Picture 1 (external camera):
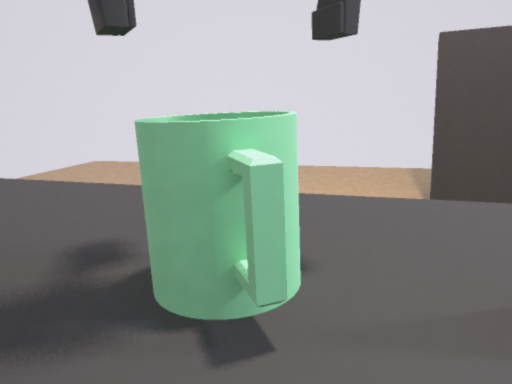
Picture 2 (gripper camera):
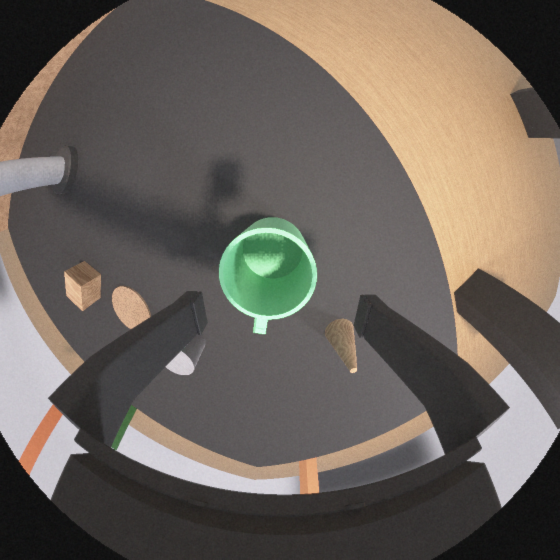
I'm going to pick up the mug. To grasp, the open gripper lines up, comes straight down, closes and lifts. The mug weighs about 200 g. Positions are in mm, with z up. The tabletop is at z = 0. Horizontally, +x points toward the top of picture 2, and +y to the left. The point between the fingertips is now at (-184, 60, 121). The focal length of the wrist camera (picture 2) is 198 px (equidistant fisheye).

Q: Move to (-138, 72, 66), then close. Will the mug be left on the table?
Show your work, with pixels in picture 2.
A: Open fingertips: (209, 224) and (327, 225)
Their height above the table: 66 mm
Way in: clear.
The fingers overlap it by 20 mm from their tips.
They meet a corner or a slope.
That's too steep for friction to hold.
Answer: Yes.

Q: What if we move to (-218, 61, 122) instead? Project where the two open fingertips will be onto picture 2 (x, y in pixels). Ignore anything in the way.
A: (213, 348) and (347, 350)

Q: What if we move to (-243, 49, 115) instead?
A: (235, 365) and (351, 365)
